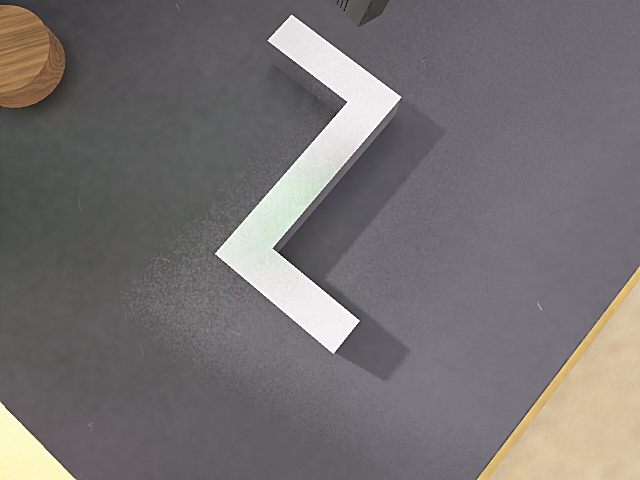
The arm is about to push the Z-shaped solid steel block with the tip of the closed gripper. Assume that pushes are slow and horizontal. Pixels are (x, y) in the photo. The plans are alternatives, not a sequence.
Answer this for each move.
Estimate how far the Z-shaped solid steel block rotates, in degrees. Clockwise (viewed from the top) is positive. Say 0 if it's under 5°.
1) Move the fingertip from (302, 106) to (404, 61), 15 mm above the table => 22
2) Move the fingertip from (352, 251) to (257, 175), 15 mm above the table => 21
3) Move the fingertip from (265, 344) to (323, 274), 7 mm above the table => -11
